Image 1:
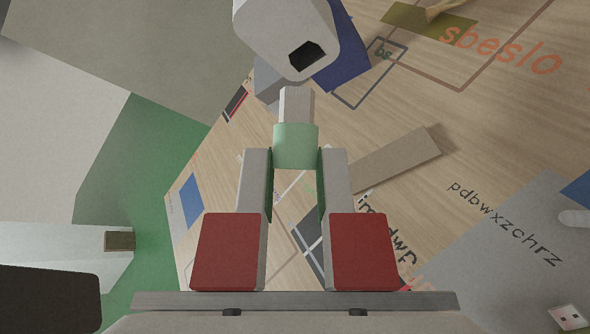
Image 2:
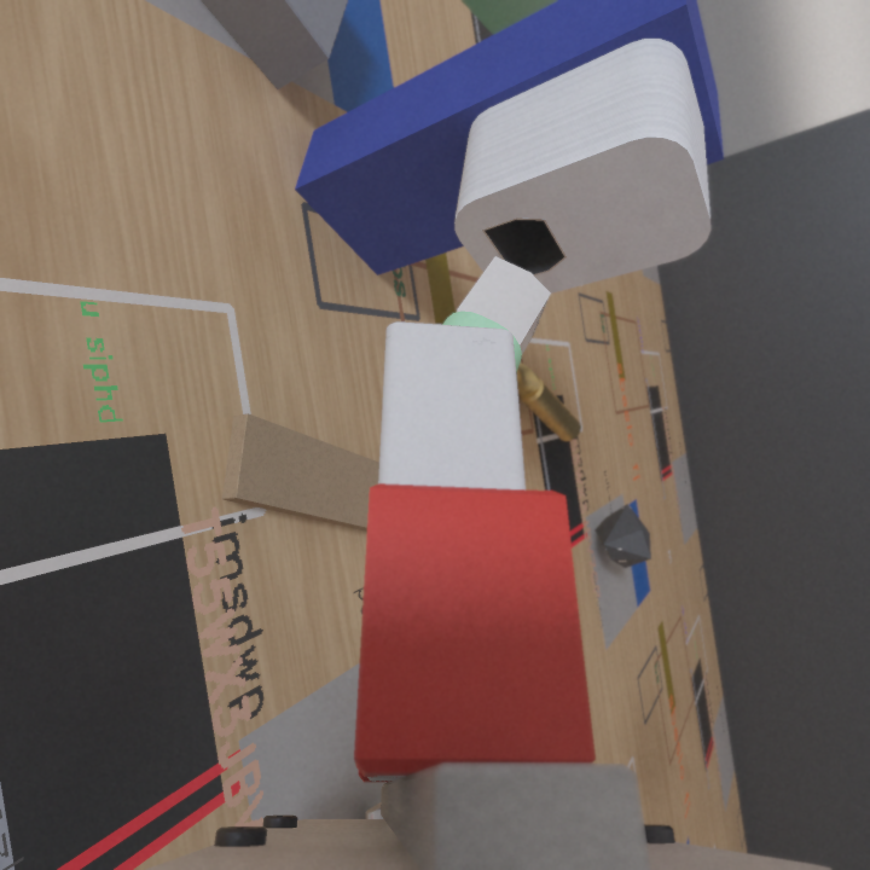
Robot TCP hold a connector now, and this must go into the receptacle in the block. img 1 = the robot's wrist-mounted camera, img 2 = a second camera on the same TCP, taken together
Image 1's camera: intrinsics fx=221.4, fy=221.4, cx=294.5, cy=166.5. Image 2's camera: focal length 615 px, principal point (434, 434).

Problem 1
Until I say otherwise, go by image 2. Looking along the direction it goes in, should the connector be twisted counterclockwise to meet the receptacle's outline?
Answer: Yes.

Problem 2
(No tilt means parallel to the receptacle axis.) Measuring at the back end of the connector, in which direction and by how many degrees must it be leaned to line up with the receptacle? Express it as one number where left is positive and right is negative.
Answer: -19°

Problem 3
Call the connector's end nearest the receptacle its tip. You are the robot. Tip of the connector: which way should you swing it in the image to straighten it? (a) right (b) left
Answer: b

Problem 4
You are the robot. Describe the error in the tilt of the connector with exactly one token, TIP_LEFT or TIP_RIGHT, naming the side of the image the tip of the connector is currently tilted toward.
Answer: TIP_RIGHT

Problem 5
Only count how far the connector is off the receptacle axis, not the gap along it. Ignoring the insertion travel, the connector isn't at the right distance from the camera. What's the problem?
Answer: It's too close to the camera.

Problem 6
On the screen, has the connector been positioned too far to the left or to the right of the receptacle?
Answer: It has been positioned too far to the left.

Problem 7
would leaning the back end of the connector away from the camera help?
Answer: yes
